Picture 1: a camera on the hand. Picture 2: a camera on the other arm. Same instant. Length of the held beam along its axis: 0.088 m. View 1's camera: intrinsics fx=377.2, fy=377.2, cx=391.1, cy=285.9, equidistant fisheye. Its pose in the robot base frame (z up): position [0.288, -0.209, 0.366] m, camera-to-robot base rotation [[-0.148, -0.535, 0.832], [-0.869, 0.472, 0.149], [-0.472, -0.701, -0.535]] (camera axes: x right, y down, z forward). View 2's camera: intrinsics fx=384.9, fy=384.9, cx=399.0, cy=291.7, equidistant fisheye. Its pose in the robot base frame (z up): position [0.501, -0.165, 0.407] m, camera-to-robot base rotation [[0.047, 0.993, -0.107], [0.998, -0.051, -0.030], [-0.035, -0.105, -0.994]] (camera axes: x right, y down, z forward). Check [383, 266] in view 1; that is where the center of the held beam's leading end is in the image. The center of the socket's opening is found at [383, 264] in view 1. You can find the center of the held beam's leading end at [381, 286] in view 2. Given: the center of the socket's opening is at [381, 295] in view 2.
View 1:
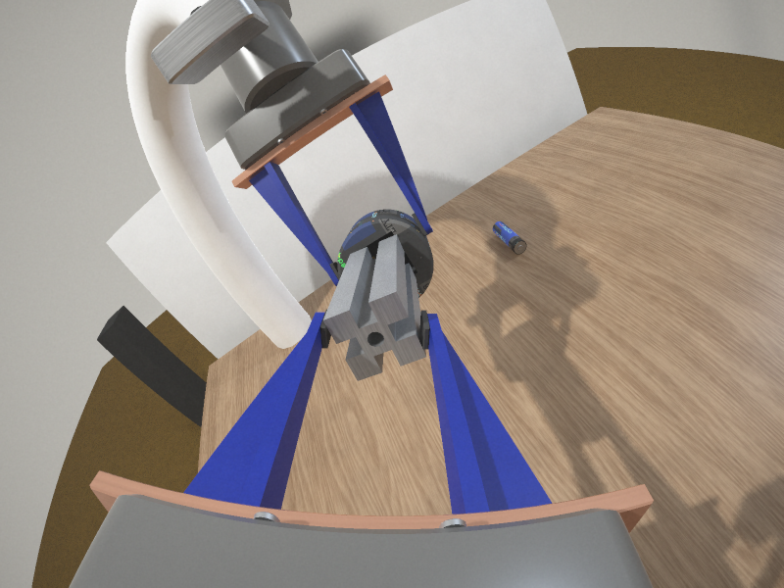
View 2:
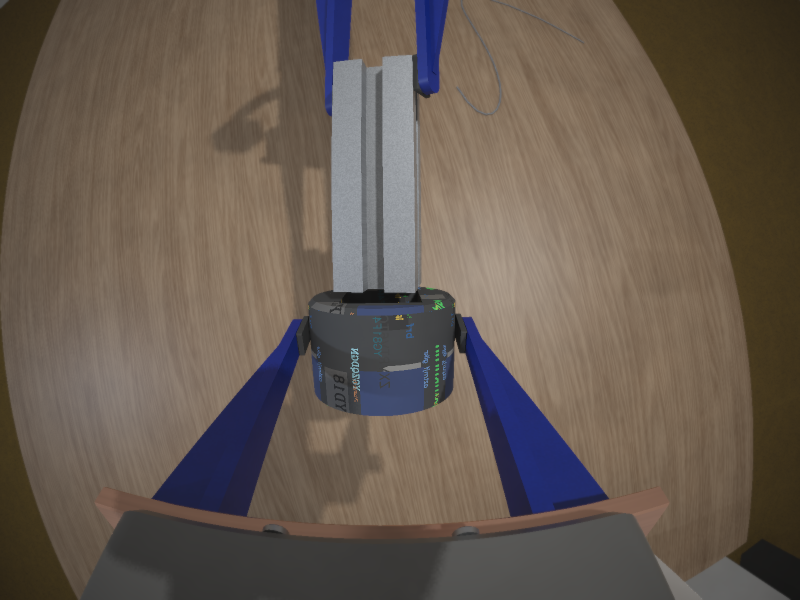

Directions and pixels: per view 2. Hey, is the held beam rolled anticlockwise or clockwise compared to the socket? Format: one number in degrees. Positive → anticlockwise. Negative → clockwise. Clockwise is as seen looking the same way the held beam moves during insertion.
-8.4
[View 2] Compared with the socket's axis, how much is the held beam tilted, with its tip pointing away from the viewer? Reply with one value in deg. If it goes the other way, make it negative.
-0.6
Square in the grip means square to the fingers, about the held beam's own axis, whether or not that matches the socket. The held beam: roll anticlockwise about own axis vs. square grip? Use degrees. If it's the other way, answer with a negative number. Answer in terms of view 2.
24.0
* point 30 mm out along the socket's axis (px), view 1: [381, 281]
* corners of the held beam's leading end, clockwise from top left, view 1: [350, 253], [396, 234], [416, 278], [371, 296]
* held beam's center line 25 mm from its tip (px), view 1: [381, 281]
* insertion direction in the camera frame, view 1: [0.02, -0.35, 0.94]
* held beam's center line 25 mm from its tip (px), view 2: [380, 223]
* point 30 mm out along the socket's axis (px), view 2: [380, 220]
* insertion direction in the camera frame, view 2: [0.01, 0.99, 0.16]
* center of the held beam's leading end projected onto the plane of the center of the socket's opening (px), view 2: [381, 295]
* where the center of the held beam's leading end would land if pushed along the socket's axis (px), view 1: [383, 264]
